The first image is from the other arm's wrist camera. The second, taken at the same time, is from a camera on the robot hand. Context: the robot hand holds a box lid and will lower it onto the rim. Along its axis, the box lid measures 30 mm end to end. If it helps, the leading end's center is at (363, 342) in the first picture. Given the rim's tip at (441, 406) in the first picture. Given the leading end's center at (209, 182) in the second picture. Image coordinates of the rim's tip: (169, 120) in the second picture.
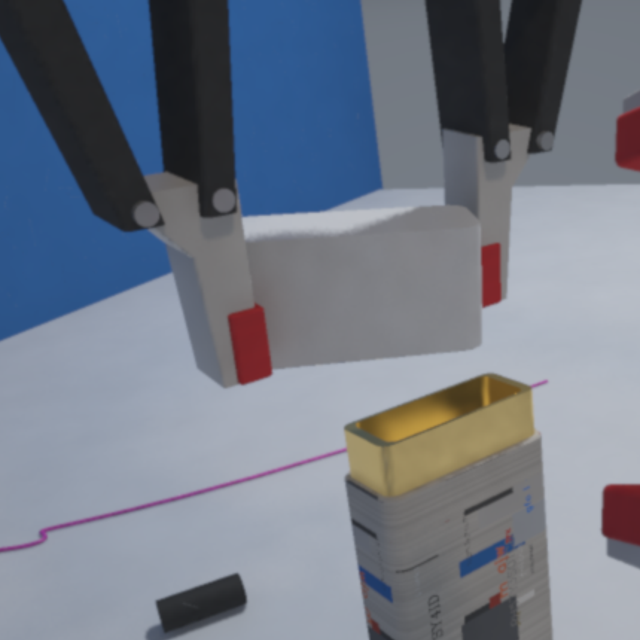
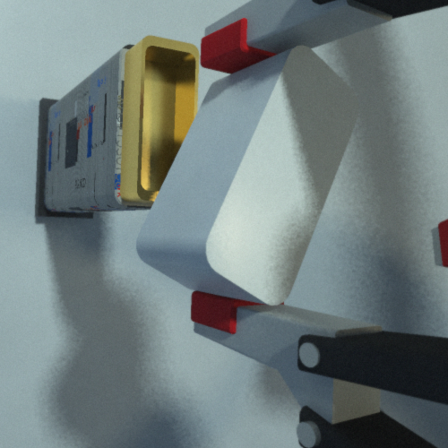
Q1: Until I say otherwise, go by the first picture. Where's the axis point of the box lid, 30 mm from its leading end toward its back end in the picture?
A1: (354, 222)
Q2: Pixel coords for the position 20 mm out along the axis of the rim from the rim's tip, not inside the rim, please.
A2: (434, 337)
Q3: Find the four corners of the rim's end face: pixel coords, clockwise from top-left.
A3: (338, 426), (489, 371), (536, 387), (382, 449)
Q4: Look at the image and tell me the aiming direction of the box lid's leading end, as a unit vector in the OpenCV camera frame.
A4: [0.01, 0.91, 0.40]
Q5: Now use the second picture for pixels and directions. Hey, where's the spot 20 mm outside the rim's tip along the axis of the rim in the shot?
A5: (201, 107)
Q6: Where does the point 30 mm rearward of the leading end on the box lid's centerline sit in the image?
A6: (289, 171)
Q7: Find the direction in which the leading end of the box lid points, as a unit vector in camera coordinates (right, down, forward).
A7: [-0.47, 0.02, 0.88]
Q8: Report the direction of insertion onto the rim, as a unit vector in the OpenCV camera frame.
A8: [-0.41, 0.01, 0.91]
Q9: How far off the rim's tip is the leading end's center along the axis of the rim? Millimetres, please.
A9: 24.7 mm
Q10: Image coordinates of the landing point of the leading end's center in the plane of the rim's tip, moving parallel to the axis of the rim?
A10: (167, 187)
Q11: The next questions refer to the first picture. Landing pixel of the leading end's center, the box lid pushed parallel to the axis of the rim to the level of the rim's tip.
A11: (375, 432)
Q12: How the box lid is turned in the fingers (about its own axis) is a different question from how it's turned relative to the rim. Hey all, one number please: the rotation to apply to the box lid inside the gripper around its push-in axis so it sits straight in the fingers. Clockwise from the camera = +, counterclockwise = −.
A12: -27°
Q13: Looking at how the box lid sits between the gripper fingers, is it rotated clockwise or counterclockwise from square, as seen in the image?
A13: Clockwise
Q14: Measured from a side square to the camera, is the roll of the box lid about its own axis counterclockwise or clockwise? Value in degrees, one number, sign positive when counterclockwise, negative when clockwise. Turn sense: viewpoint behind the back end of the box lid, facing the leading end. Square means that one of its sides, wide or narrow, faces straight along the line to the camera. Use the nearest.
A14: 4
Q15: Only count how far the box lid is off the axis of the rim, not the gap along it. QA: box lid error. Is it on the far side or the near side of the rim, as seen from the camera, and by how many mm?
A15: Near side, 12.1 mm
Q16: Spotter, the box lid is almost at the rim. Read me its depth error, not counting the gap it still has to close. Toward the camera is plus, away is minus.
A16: +12.1 mm
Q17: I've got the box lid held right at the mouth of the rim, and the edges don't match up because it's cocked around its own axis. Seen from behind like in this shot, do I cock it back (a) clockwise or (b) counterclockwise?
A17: b
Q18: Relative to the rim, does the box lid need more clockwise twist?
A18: No.
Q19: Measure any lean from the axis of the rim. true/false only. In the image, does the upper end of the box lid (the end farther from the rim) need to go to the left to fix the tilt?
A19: true
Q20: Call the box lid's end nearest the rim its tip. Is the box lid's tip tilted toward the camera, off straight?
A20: No.
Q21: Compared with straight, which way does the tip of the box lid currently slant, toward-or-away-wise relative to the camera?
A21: Away from the camera
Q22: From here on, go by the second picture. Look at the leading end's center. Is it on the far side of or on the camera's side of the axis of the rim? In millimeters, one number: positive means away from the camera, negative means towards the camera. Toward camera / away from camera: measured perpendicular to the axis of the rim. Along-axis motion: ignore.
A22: -6.3
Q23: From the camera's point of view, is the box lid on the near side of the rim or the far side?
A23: The near side.
